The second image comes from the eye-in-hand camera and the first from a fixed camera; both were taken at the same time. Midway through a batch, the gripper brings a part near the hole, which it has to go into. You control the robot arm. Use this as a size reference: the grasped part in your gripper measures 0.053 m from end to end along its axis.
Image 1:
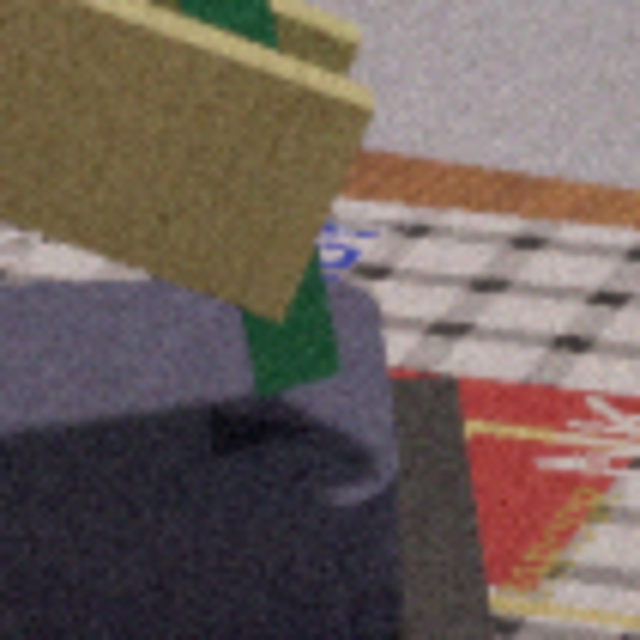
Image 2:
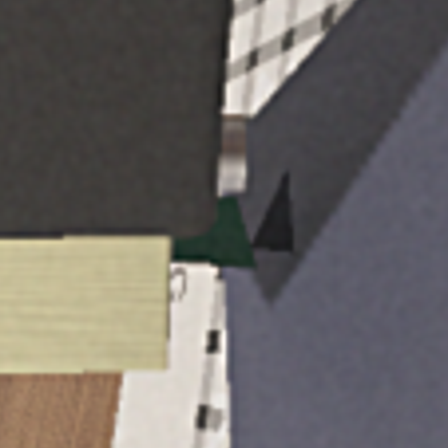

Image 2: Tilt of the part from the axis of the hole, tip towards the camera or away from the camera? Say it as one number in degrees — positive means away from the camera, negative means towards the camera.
+16
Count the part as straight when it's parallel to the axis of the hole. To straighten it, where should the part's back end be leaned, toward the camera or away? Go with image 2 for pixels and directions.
It should be leaned away from the camera.
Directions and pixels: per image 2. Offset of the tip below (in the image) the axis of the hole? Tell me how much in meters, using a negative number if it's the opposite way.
+0.0038
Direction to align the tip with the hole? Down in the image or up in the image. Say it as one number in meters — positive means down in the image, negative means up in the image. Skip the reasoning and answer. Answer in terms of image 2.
-0.0038
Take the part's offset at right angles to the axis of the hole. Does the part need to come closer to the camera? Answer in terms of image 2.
Yes.
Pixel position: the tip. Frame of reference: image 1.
[285, 384]
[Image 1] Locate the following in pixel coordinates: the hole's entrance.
[248, 432]
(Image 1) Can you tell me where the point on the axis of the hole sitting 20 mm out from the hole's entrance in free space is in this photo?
[243, 239]
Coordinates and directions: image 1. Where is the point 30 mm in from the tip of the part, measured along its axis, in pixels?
[225, 82]
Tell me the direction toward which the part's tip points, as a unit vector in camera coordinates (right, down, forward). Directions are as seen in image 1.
[0.21, 0.97, 0.14]
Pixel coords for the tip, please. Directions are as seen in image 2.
[233, 244]
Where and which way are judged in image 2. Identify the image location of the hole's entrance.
[276, 222]
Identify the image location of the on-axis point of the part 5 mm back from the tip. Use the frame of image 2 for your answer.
[201, 241]
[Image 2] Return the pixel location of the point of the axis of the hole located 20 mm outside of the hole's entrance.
[124, 186]
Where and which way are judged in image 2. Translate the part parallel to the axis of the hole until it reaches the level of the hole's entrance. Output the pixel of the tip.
[262, 250]
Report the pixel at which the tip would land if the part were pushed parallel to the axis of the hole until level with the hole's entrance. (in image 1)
[286, 423]
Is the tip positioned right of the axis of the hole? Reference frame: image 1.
Yes
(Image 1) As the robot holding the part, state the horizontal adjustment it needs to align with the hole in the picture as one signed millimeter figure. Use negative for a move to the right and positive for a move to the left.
+3.7 mm
